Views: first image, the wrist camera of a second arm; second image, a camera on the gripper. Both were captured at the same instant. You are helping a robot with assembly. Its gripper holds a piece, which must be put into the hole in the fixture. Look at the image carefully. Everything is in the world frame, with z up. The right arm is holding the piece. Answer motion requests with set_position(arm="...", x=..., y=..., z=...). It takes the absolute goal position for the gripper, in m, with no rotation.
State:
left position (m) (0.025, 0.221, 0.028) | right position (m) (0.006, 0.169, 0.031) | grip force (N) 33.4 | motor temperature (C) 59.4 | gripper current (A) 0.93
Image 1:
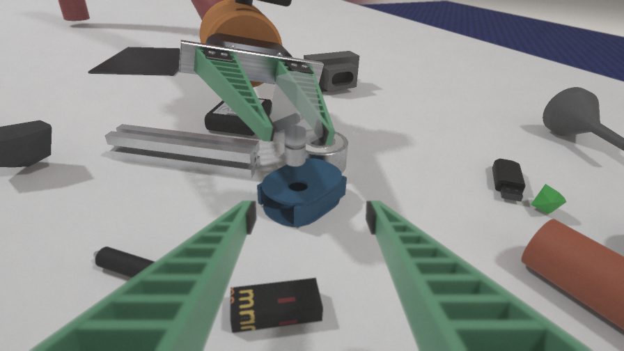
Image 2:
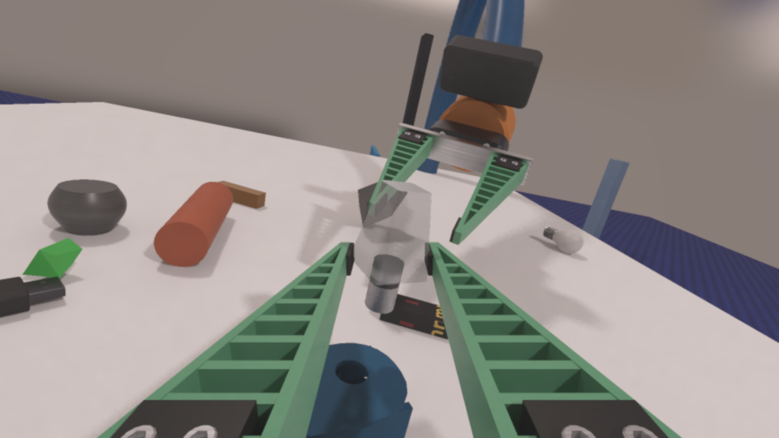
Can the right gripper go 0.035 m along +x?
set_position(arm="right", x=0.041, y=0.169, z=0.031)

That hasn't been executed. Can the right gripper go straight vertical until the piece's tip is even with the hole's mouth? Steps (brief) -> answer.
Now at (0.006, 0.169, 0.031)
Move by (0.000, 0.000, -0.023)
x: 0.006 + 0.000 = 0.006
y: 0.169 + 0.000 = 0.169
z: 0.031 - 0.023 = 0.008
Final answer: set_position(arm="right", x=0.006, y=0.169, z=0.008)
